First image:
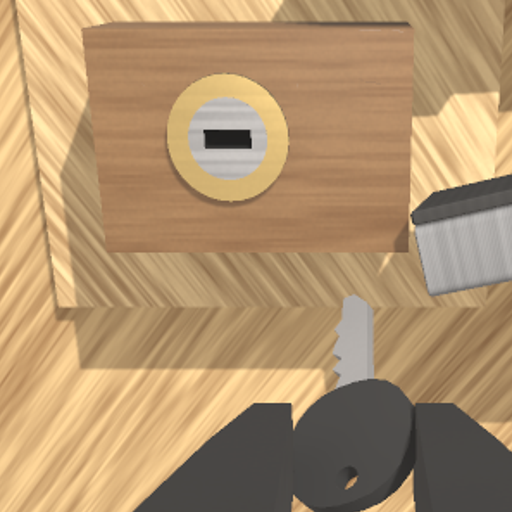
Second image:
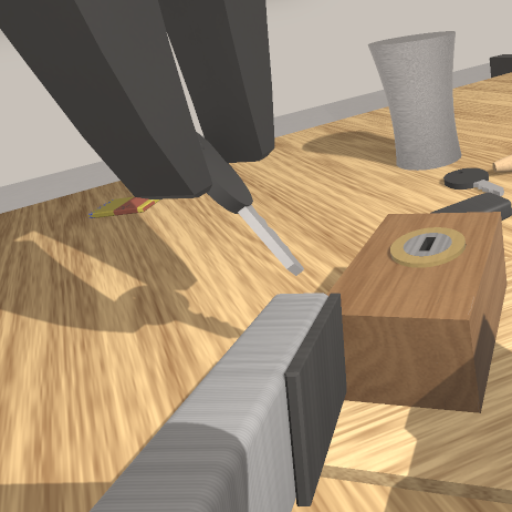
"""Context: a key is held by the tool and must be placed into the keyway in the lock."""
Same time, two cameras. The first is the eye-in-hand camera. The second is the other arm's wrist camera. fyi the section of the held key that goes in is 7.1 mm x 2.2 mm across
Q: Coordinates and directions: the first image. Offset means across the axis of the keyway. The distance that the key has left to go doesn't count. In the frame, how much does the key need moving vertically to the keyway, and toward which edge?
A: 26 mm, toward the top edge

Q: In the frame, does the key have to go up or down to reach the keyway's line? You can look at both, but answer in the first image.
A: It has to go up in the frame.

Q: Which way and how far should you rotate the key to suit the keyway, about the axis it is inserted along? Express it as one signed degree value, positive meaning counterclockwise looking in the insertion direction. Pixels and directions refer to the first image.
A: -30°

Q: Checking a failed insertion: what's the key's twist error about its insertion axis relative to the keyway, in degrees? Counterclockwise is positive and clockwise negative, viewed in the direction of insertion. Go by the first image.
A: 30°

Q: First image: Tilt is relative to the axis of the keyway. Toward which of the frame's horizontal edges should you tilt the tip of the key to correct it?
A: Toward the bottom edge

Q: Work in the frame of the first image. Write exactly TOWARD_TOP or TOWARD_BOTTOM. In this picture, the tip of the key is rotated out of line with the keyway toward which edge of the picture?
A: TOWARD_TOP

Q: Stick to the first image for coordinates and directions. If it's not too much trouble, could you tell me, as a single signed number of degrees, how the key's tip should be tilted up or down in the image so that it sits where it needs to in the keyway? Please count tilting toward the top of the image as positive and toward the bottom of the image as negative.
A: -30°

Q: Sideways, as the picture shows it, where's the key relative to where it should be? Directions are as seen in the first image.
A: Too far right

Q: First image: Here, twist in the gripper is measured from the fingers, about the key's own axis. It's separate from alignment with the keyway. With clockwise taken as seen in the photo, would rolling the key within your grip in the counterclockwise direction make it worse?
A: Yes

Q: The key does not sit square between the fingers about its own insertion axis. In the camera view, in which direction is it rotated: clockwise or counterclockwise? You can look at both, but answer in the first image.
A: Counterclockwise

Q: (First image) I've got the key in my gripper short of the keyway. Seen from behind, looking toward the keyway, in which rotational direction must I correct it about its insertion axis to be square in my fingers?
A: Clockwise
